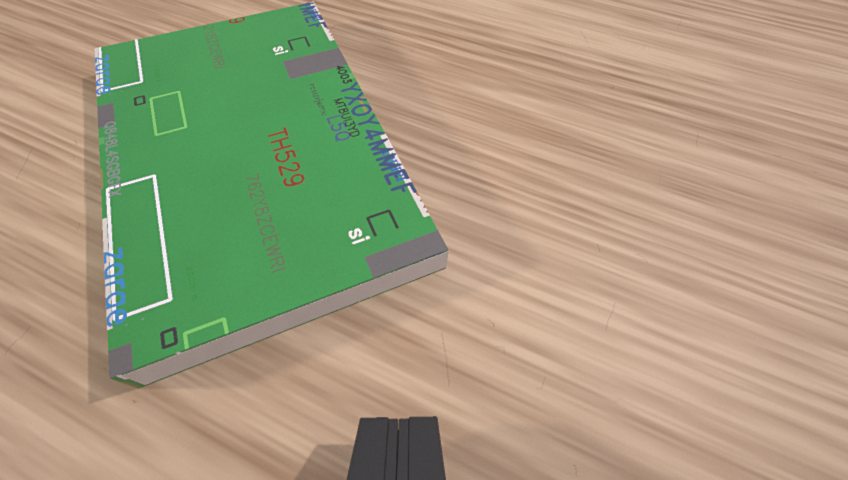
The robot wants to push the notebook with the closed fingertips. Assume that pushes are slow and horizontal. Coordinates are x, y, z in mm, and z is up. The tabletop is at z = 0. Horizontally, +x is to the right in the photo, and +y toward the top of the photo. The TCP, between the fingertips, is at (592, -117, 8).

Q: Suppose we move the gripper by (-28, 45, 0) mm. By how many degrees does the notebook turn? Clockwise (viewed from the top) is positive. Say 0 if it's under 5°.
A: 0

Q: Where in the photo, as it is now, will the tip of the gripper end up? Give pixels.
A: (306, 263)

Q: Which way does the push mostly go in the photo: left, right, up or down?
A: up

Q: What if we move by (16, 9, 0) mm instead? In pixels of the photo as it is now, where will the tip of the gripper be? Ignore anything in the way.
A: (465, 396)
